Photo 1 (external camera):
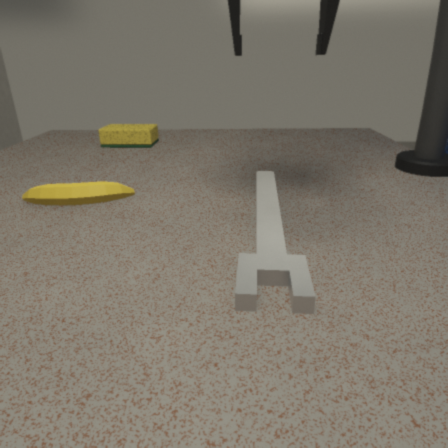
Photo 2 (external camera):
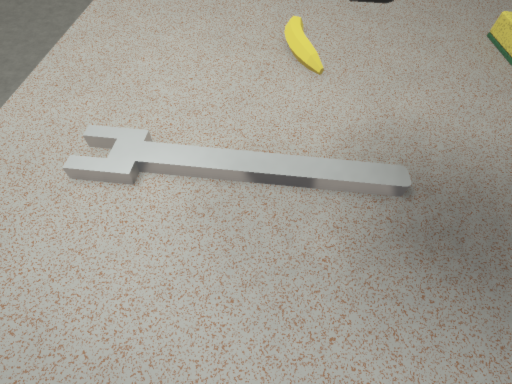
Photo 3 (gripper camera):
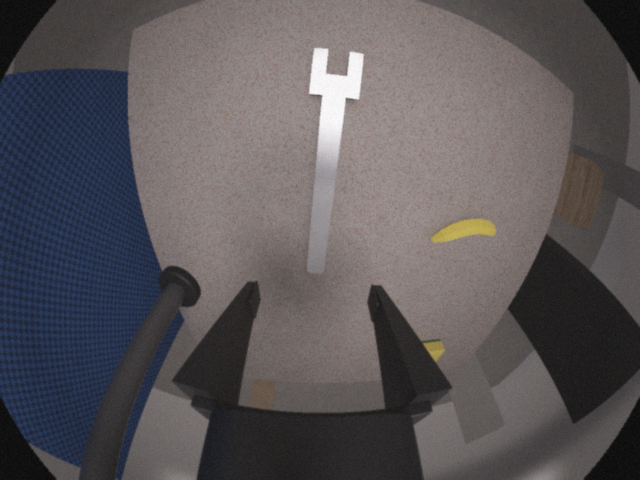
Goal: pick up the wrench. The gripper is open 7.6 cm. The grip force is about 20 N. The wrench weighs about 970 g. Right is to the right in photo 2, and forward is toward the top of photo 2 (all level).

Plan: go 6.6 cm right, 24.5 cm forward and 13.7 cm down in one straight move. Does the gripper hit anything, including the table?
No
